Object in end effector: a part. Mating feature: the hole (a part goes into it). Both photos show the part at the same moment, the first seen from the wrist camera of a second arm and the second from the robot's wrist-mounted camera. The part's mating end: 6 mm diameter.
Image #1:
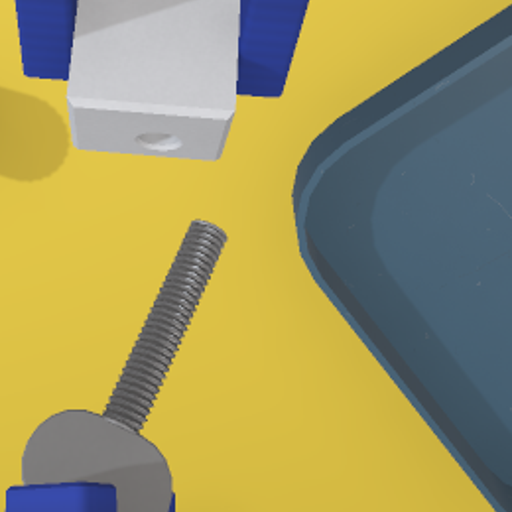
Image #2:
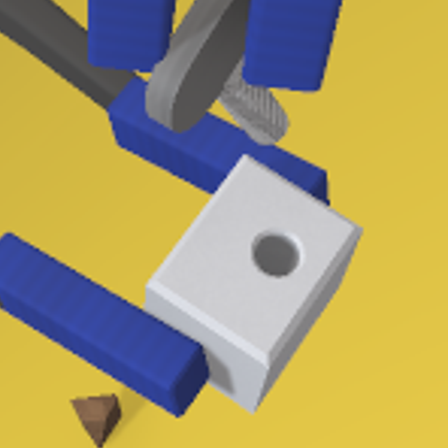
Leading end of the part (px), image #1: (209, 229)
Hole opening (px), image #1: (158, 141)
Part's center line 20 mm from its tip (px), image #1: (152, 355)
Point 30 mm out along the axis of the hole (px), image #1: (143, 328)
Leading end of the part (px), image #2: (267, 124)
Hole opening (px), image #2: (277, 253)
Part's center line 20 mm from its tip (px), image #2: (238, 87)
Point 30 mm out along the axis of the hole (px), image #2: (303, 161)
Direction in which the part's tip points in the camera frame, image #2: [0.22, 0.24, 0.94]
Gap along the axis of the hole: 16.5 mm
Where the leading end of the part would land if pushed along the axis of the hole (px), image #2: (256, 176)
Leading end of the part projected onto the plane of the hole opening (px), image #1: (215, 125)

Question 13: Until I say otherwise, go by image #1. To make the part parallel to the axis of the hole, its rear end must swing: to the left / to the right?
Right

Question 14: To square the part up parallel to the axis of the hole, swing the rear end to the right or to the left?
Right

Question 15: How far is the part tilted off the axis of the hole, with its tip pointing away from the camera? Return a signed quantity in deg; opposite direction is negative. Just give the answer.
6.8

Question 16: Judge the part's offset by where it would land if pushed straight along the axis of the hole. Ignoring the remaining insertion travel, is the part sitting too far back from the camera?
No.

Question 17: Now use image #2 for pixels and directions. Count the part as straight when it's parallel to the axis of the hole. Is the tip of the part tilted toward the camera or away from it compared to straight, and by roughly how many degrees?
Away from the camera, 17.5°

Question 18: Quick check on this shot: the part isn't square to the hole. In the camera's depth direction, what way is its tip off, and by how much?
Away from the camera, 17.5°

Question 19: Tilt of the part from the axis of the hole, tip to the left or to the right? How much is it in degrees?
12.1 degrees right

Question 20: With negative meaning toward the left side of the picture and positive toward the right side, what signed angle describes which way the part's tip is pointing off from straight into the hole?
+12.1°
